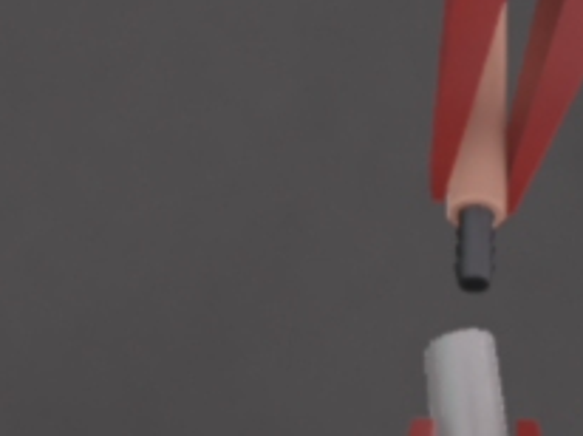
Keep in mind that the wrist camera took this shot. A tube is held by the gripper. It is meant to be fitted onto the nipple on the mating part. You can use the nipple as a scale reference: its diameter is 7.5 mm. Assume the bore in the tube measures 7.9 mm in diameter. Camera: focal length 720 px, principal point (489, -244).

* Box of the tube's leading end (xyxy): [424, 328, 492, 359]
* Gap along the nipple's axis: 10 mm
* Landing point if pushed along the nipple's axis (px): (461, 280)
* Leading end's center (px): (459, 343)

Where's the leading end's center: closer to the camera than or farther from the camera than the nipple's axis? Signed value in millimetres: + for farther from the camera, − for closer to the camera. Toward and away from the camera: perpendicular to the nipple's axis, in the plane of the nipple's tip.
-1
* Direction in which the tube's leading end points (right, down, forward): [-0.17, -0.53, 0.83]
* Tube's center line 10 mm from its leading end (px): (467, 420)
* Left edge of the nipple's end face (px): (457, 283)

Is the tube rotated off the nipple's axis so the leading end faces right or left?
Left

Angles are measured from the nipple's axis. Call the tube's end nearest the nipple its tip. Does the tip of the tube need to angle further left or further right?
Further right
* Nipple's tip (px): (473, 284)
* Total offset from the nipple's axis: 3 mm
